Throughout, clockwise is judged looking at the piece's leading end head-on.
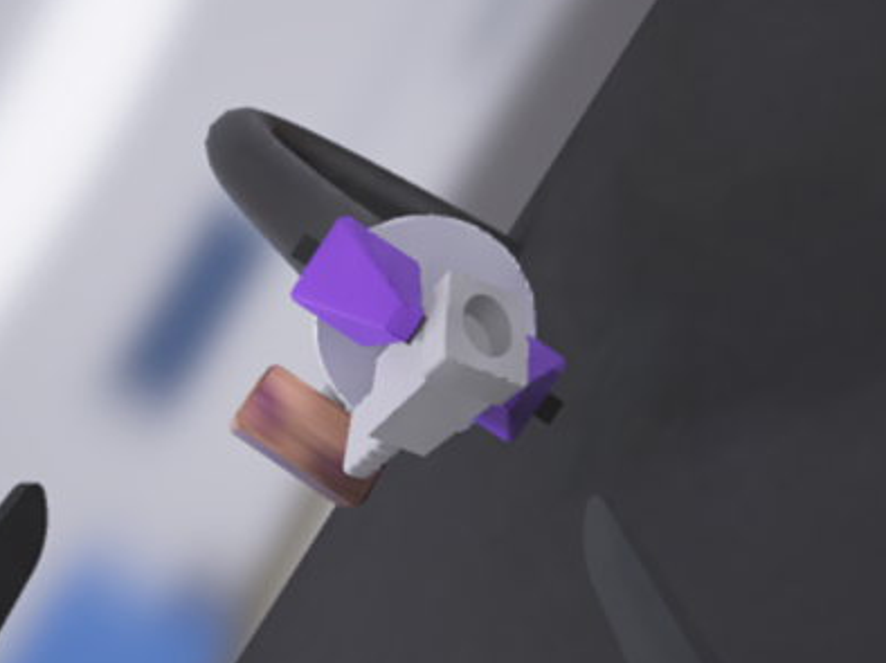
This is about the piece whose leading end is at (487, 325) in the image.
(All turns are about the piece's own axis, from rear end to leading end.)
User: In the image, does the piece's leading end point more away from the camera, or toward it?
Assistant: Toward

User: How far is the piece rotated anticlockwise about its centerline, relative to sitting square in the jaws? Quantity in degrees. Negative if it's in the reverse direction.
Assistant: +16
